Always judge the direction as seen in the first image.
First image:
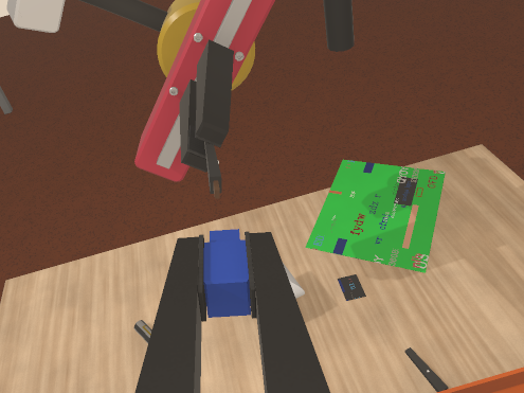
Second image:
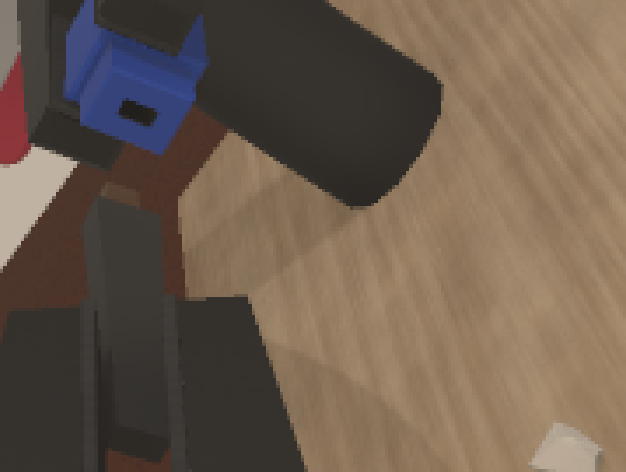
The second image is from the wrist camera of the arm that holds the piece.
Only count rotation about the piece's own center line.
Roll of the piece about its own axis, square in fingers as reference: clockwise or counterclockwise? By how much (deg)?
counterclockwise, 26°
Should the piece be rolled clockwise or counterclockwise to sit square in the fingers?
clockwise
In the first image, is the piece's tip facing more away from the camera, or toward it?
toward
